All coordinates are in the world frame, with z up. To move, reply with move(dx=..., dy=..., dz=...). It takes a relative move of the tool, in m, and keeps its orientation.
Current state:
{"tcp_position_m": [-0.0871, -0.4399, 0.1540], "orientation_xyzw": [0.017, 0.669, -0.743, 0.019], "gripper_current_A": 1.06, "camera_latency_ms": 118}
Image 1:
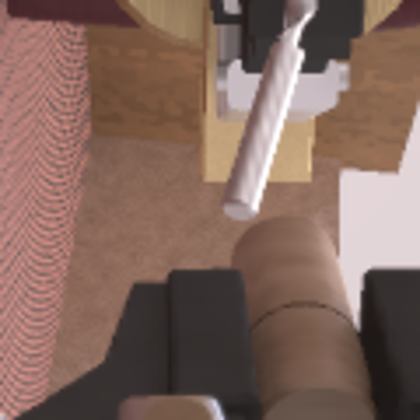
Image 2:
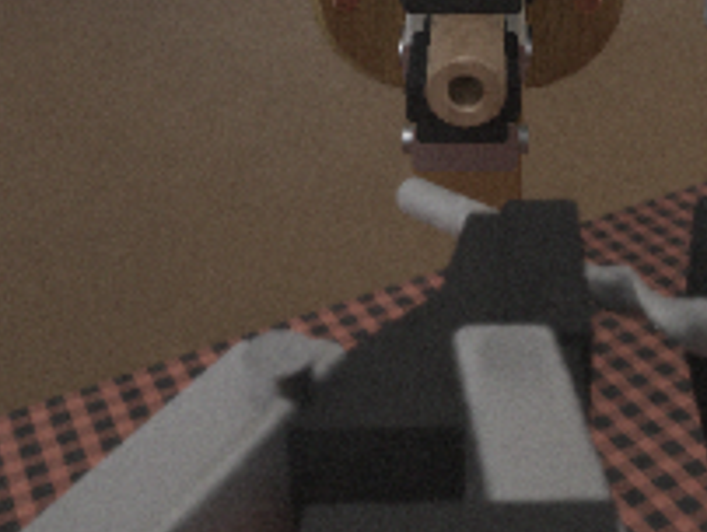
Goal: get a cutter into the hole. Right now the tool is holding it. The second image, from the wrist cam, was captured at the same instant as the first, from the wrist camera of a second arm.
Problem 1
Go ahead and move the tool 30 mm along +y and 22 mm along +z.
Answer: move(dx=0.0000, dy=0.0300, dz=0.0220)
